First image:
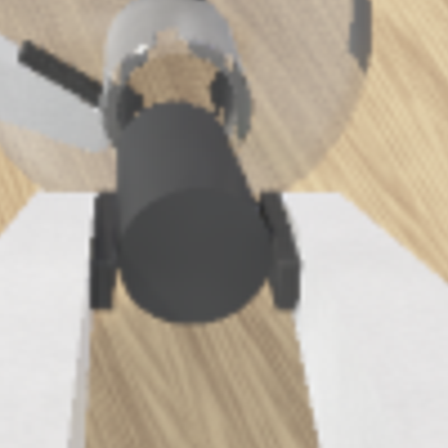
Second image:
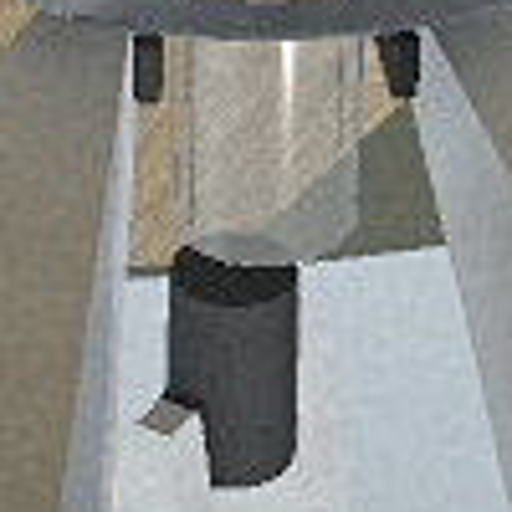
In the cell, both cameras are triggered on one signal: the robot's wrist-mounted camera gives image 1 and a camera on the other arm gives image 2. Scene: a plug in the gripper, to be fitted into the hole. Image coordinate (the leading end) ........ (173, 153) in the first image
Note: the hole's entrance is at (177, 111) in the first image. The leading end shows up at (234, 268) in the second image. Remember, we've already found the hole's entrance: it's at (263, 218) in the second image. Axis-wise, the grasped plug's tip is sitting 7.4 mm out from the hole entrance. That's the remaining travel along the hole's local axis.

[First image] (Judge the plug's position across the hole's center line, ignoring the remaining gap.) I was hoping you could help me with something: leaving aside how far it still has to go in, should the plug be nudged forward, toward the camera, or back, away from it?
forward
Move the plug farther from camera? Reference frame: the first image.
No
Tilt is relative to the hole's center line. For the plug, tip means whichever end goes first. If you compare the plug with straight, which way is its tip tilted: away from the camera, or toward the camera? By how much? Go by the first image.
Toward the camera, 3 degrees
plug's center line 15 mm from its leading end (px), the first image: (184, 203)
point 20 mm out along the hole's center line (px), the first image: (183, 165)
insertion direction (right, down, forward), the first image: [0.01, -0.18, 0.98]
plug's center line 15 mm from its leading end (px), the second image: (232, 364)
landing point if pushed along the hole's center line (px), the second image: (234, 214)
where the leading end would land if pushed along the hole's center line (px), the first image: (171, 134)
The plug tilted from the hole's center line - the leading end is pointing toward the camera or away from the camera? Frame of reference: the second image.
toward
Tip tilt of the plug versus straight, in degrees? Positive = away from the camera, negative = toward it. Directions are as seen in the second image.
-3°
